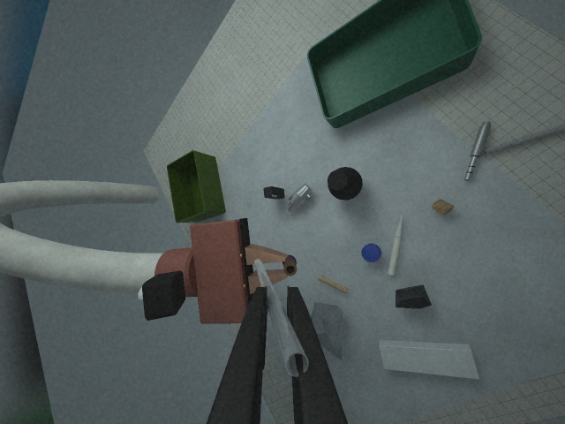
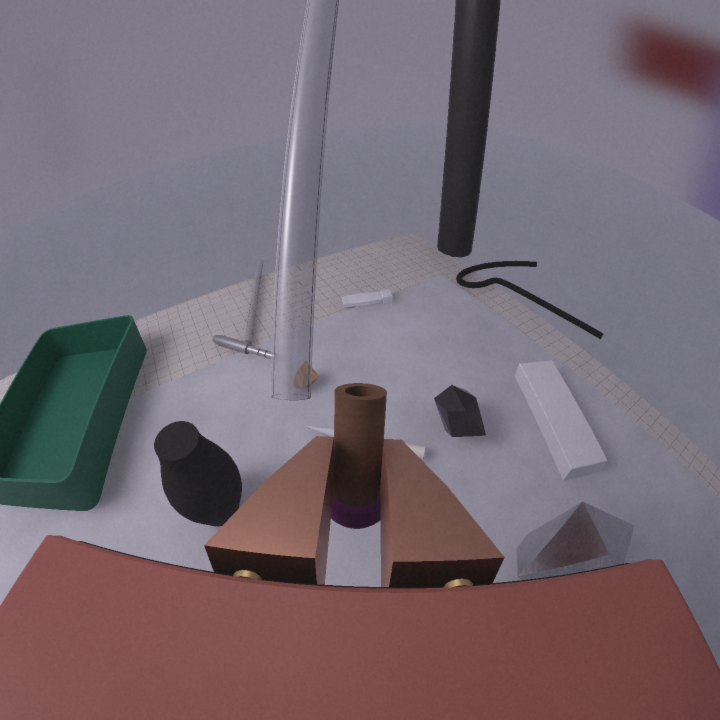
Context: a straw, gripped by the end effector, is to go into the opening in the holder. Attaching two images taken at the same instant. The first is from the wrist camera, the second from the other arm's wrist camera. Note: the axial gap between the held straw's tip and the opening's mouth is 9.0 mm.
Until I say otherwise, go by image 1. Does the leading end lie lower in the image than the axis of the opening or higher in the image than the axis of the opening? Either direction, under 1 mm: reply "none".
Higher

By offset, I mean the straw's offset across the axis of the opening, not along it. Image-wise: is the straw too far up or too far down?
Too far up
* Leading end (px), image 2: [290, 396]

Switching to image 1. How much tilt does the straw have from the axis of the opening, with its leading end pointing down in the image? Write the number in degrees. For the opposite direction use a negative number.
1

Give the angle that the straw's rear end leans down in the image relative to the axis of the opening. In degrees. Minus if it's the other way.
-1
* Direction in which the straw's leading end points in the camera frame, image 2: [-0.04, 1.00, 0.06]
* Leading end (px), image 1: [257, 262]
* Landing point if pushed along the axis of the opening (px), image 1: [258, 260]
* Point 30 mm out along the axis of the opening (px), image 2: [365, 272]
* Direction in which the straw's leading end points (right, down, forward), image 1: [-0.16, 0.02, 0.99]
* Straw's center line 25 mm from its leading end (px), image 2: [296, 255]
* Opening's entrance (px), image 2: [360, 391]
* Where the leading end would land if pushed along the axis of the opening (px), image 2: [291, 442]
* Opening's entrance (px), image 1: [290, 269]

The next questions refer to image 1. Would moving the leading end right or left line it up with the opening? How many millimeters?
32.5 mm right

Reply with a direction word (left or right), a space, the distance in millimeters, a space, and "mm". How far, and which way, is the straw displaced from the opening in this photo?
left 32.5 mm

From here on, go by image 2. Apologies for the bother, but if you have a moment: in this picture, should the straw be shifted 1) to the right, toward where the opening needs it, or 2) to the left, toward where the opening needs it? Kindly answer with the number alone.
1

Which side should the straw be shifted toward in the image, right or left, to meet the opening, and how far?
Right, 14.7 mm
